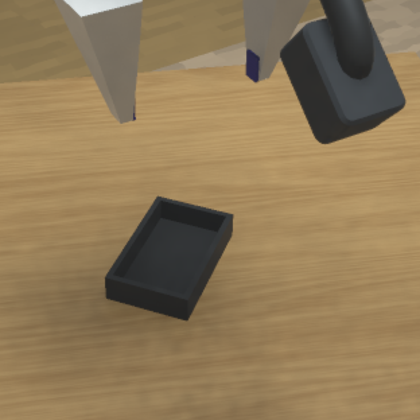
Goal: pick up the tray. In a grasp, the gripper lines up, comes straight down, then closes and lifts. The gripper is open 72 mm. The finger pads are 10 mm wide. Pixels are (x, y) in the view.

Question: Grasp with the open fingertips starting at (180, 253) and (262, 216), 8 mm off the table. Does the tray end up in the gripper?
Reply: Yes
